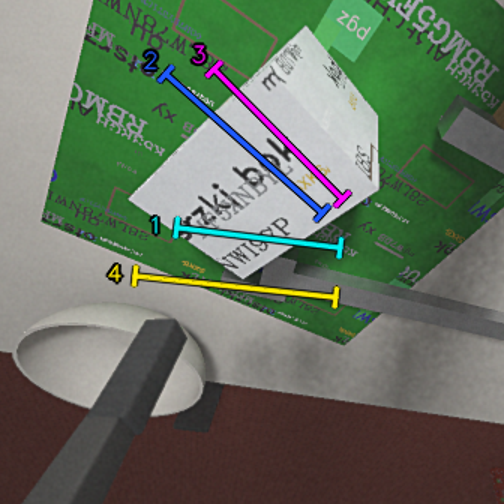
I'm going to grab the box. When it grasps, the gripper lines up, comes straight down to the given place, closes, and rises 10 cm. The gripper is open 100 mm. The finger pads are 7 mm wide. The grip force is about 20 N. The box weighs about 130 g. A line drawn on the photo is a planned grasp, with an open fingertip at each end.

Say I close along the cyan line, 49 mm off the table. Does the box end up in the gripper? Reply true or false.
false
